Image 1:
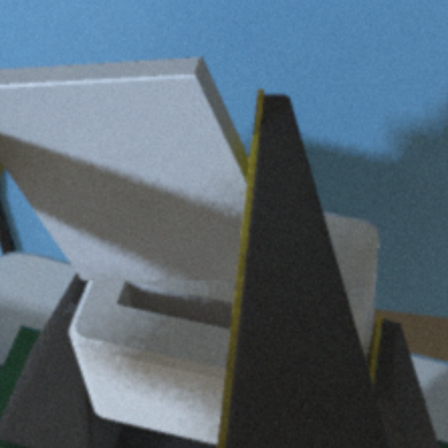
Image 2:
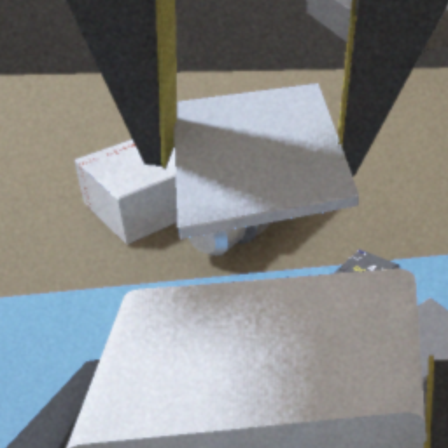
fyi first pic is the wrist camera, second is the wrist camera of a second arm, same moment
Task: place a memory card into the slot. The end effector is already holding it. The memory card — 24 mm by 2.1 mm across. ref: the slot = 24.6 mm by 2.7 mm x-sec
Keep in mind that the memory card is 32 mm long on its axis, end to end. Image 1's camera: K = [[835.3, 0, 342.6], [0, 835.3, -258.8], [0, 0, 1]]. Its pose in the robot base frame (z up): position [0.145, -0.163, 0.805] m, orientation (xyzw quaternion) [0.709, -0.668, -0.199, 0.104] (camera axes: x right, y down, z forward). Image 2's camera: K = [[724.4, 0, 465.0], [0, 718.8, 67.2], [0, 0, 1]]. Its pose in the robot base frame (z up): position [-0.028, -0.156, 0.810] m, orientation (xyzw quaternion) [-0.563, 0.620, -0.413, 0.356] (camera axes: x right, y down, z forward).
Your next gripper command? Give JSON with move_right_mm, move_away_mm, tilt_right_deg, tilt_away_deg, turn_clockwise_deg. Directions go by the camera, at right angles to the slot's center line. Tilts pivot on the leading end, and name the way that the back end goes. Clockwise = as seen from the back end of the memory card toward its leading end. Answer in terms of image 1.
{"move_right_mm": 2.7, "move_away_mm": 1.4, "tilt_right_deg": 13, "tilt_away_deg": -6, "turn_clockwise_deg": 4}
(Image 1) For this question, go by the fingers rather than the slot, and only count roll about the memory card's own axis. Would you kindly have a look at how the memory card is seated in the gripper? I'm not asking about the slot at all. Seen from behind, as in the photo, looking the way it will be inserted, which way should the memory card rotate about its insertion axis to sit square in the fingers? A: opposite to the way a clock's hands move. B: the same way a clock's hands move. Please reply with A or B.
A
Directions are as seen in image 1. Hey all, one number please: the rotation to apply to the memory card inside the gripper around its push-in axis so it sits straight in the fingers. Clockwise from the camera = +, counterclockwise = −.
-6.6°
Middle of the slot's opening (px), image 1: x=219, y=313
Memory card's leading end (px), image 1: x=187, y=271
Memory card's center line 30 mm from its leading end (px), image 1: x=81, y=87
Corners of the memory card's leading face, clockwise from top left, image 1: x=90, y=261, x=296, y=260, x=293, y=282, x=83, y=281
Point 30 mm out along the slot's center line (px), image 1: x=199, y=163
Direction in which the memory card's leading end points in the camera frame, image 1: [0.23, 0.85, 0.47]
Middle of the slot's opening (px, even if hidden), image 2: x=276, y=308
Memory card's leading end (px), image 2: x=272, y=216
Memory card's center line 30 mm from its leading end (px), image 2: x=249, y=103
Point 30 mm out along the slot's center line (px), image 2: x=298, y=158
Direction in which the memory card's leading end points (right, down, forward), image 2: [0.35, 0.48, -0.80]
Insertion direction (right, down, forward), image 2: [0.11, 0.51, -0.85]
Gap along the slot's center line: 14 mm
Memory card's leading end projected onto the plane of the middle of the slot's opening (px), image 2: x=258, y=295
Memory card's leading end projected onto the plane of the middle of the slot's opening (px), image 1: x=198, y=334
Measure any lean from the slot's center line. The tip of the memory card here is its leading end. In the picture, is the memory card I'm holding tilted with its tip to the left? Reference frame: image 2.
No
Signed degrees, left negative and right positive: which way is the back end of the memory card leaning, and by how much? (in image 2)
-13.7°
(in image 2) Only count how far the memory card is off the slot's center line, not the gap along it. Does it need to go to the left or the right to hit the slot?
right
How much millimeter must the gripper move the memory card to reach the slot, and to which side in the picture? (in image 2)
2 mm to the right
